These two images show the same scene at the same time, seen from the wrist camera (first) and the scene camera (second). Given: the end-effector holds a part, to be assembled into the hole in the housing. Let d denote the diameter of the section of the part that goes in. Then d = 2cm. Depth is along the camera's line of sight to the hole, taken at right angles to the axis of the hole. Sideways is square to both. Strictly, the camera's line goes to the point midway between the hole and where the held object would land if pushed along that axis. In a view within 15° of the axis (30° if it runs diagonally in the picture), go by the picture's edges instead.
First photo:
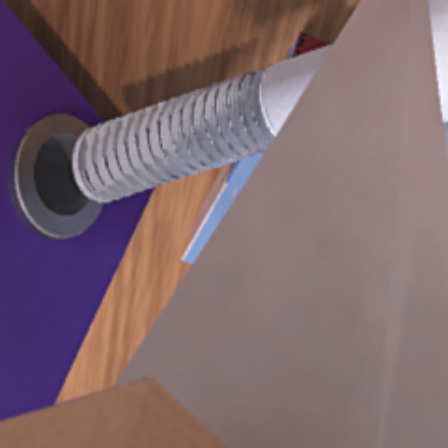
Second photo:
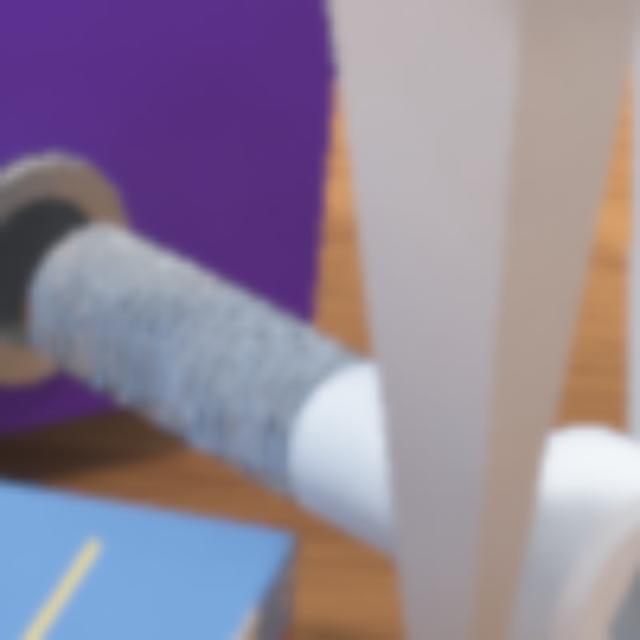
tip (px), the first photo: (99, 164)
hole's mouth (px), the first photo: (66, 173)
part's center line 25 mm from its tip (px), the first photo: (181, 136)
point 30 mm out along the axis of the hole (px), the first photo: (162, 142)
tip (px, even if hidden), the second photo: (85, 295)
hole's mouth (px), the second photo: (36, 272)
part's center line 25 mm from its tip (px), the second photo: (203, 360)
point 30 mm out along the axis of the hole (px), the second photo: (175, 347)
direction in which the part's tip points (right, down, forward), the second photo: [-0.64, -0.23, 0.73]
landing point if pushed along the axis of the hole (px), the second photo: (36, 268)
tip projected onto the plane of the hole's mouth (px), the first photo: (65, 175)

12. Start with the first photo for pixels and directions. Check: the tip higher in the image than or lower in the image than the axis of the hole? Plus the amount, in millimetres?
0.3 mm lower

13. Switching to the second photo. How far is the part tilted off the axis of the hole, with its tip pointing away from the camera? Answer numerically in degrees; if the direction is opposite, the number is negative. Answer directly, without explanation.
0
